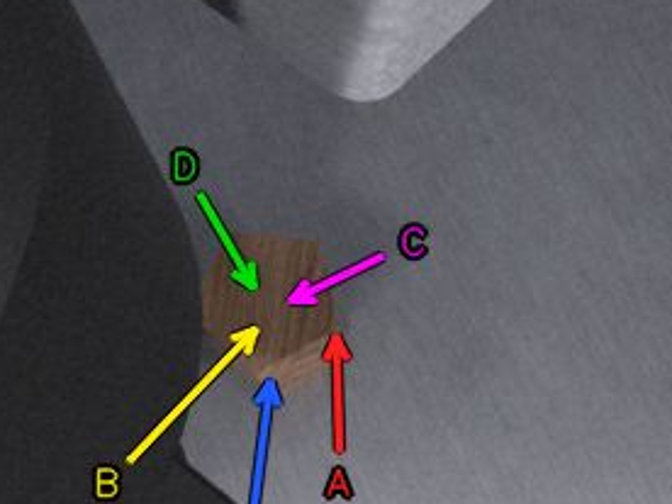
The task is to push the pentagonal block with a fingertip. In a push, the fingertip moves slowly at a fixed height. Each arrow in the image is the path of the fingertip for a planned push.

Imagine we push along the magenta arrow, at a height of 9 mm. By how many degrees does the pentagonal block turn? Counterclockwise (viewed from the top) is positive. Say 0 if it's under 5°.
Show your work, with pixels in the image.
The push goes from [381, 257] to [292, 299].
In the image, it goes mostly left.
The center of mass is at [273, 317]. Projected to the push's height, it's at [276, 326].
The push's line passes above the center of mass.
Pushing left, above the center of mass, turns it counterclockwise.
Answer: 33
